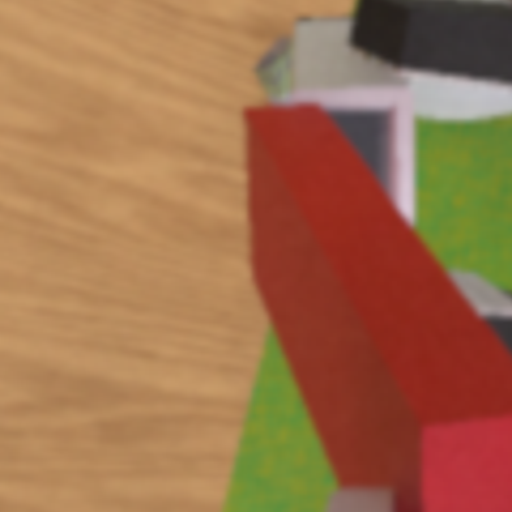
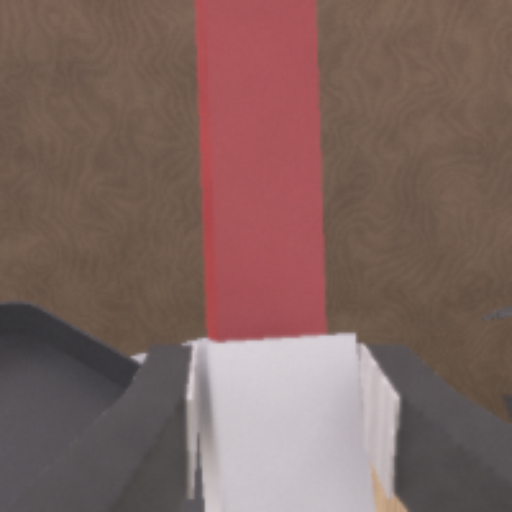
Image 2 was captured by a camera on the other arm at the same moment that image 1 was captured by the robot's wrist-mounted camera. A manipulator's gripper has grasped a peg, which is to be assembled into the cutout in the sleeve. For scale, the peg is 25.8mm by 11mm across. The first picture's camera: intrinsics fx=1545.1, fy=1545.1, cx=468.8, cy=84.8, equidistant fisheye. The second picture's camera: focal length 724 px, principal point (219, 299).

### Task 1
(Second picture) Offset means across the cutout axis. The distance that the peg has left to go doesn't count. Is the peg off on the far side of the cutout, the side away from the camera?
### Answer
Yes
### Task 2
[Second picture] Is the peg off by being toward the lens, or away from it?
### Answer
Away from the lens, 10.2 mm.
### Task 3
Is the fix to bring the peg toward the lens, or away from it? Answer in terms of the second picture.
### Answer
Toward the lens, 10.2 mm.
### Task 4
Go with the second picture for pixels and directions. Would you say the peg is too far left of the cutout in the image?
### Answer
Yes
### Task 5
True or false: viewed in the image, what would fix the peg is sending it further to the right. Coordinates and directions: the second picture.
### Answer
True
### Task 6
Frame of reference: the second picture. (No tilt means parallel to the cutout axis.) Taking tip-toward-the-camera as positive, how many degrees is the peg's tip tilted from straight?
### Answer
-9 degrees
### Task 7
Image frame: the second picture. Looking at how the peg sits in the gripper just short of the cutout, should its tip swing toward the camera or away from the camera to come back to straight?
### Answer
Its tip should swing 9° toward the camera.
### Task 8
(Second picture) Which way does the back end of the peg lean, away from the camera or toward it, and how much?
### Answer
Toward the camera, 9 degrees.
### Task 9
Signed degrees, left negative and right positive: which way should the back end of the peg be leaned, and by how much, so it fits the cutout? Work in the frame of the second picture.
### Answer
-4°
